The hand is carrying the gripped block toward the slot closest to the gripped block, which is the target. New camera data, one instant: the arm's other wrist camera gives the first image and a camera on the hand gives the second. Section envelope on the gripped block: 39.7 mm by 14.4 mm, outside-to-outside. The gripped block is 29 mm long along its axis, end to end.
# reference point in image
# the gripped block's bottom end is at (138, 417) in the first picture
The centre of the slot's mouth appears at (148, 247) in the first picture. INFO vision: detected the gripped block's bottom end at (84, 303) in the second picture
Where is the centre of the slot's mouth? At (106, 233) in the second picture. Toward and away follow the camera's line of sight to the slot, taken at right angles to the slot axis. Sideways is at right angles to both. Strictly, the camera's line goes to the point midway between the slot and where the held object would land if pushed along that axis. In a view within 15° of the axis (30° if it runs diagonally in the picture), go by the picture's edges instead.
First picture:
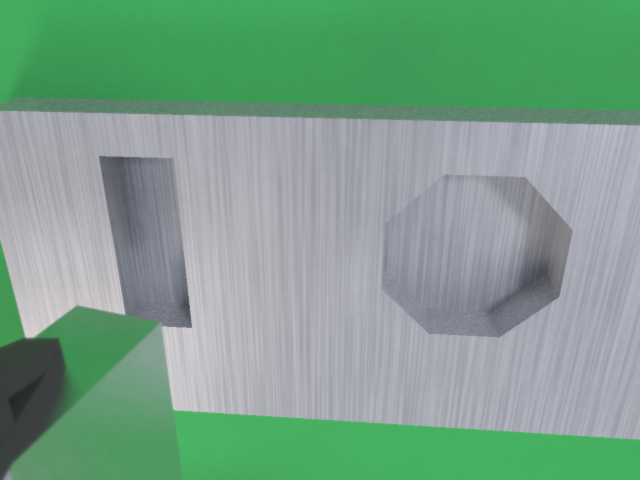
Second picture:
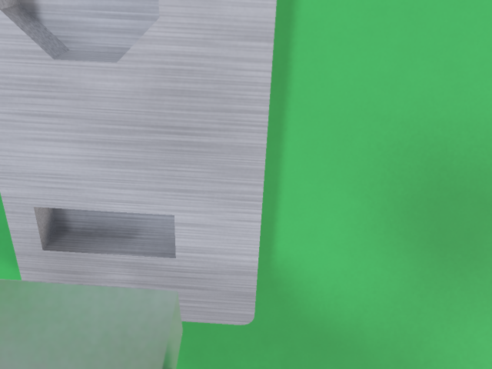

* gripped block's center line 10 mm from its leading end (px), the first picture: (98, 462)
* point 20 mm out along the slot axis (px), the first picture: (111, 295)
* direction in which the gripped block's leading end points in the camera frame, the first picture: [0.32, -0.40, 0.86]
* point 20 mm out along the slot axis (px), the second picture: (82, 277)
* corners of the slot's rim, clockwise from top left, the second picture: (33, 206), (174, 215), (175, 258), (42, 250)
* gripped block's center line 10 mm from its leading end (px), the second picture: (67, 349)
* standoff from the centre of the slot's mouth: 41.0 mm
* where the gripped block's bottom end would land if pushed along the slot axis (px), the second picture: (135, 201)
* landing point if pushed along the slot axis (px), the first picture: (205, 287)

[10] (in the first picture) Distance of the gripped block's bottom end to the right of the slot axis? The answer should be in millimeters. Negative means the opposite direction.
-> 15.0

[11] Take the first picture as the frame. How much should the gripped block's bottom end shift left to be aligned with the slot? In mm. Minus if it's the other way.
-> 15.0

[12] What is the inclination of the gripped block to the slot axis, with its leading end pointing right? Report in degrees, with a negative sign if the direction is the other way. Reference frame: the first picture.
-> 12

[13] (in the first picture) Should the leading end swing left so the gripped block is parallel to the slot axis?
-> yes

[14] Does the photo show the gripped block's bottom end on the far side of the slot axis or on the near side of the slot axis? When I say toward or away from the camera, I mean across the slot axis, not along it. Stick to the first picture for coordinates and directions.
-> far side

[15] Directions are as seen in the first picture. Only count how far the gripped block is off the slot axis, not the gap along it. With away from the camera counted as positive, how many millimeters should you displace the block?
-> -1.4 mm

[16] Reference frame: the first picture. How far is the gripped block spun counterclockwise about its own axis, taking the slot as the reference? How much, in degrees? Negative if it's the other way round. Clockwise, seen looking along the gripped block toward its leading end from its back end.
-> 0

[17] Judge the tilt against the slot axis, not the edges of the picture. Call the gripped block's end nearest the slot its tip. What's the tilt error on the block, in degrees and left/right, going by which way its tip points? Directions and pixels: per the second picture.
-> 6° left
